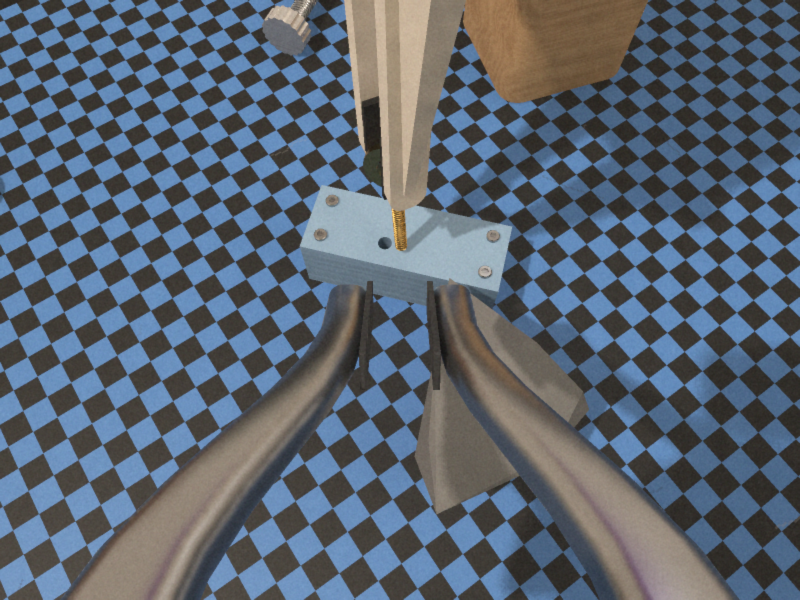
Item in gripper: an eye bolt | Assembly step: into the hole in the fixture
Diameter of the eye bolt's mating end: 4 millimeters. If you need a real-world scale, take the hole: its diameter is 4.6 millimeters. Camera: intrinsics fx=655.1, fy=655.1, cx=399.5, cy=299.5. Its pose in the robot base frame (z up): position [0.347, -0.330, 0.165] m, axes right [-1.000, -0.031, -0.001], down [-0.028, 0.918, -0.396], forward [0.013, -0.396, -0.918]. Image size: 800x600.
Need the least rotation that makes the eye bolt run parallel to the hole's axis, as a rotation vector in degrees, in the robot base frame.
[-6, -3, 0]
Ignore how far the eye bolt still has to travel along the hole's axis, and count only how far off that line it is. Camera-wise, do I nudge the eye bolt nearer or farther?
farther
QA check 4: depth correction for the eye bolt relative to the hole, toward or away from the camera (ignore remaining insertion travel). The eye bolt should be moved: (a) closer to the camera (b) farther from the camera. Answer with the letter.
b
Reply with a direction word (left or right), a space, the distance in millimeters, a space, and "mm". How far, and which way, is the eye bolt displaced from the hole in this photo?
right 5.3 mm
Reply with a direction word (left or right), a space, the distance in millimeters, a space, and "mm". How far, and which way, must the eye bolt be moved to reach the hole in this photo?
left 5.3 mm
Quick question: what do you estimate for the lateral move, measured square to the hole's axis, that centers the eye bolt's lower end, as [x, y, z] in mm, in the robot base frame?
[5.4, -2.5, 0.0]
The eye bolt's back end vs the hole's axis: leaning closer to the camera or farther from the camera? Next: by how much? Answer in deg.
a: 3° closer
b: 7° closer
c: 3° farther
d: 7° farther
d
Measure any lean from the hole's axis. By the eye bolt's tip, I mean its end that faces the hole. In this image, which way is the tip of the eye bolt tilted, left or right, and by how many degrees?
Right, 3 degrees
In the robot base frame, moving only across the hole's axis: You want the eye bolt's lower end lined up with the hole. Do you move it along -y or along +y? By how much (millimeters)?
2.5 mm -y
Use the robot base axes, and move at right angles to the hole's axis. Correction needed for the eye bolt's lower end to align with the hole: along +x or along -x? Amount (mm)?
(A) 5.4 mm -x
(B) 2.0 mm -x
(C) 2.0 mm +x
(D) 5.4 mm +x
D
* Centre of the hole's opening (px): (384, 243)
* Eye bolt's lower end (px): (401, 246)
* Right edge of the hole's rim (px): (391, 242)
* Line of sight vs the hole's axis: 28°
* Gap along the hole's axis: 2.8 mm
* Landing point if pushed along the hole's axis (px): (401, 250)
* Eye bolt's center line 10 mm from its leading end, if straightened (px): (401, 231)
